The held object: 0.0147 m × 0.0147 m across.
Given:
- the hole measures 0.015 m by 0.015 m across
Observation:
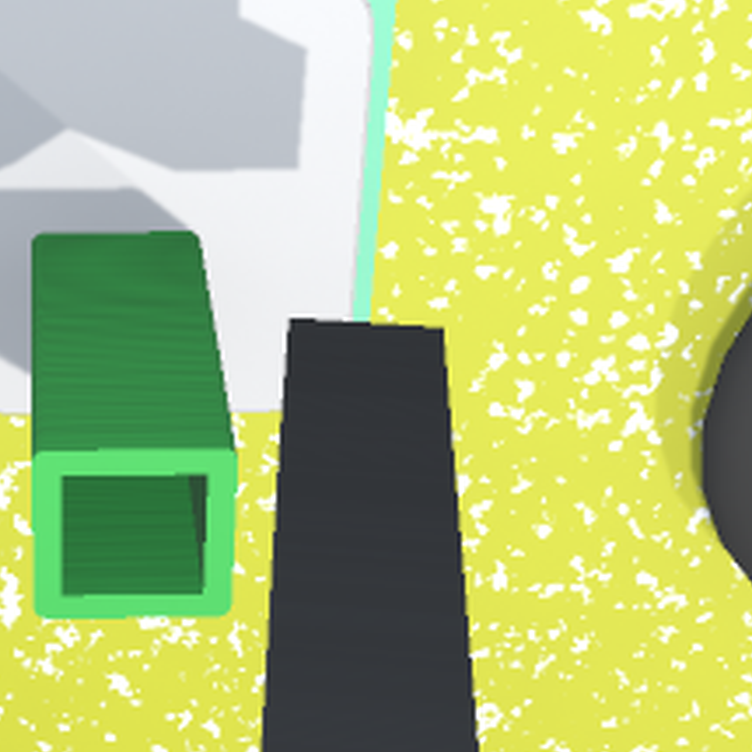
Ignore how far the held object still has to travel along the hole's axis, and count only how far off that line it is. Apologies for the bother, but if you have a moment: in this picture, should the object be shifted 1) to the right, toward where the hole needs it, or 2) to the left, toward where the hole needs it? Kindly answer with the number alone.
2
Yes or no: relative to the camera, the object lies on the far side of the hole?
No
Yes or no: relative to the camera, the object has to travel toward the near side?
No
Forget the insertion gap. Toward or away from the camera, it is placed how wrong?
Too much toward the camera
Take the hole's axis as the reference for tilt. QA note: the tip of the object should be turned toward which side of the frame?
Left
